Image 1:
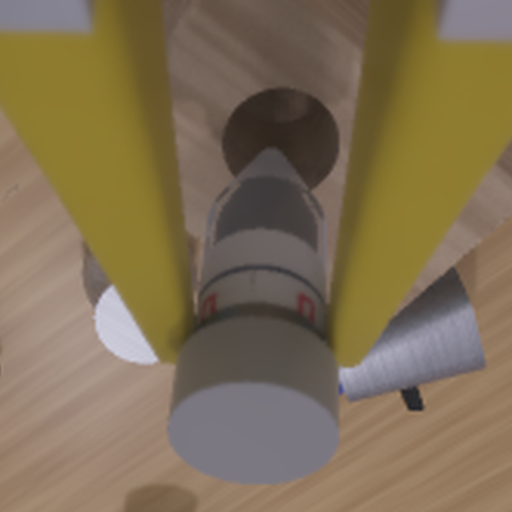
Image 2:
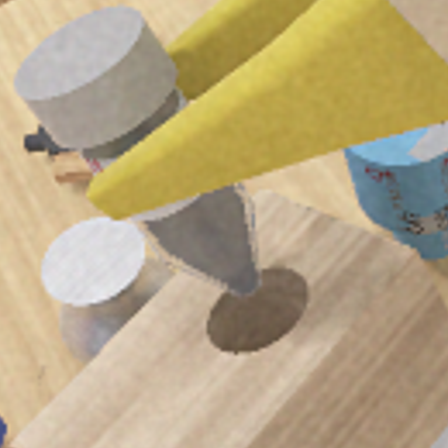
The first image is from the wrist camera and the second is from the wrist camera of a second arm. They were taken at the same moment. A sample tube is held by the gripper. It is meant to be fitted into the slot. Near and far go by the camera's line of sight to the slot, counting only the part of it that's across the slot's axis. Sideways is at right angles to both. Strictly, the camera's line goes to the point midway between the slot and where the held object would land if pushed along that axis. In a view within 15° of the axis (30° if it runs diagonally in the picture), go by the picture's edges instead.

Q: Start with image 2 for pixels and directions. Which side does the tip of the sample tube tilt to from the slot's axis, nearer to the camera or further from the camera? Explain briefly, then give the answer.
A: If it were straight, the sample tube would be seen about 49° from end-on
It's seen about 53° from end-on
Its tail end leans 53 - 49 = 4° further from the camera, so its tip points nearer to the camera
Final answer: nearer
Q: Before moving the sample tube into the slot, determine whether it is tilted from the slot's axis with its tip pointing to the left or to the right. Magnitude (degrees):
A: 2° right
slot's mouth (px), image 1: x=281, y=146
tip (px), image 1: x=271, y=160
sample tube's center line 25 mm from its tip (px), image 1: x=264, y=258
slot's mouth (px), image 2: x=257, y=309
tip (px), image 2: x=249, y=288
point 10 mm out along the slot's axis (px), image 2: x=236, y=276
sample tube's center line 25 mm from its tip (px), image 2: x=185, y=199
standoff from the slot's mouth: 4.4 mm
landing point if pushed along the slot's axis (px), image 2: x=259, y=302
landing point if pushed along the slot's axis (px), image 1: x=271, y=146
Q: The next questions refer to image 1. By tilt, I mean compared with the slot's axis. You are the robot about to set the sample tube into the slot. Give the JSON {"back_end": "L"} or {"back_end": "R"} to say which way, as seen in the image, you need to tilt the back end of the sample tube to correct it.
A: {"back_end": "R"}
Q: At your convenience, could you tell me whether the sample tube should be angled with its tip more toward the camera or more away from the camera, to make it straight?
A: Away
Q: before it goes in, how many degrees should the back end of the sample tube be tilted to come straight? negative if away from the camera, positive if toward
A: +4°
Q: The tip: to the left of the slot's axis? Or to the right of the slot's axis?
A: left
